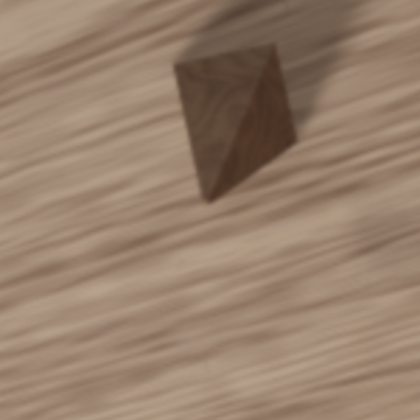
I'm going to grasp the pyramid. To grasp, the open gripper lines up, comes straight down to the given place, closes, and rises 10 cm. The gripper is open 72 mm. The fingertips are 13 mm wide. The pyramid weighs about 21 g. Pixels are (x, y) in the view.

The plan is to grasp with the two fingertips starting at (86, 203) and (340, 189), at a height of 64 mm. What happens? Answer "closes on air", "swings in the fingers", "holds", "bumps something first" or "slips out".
holds
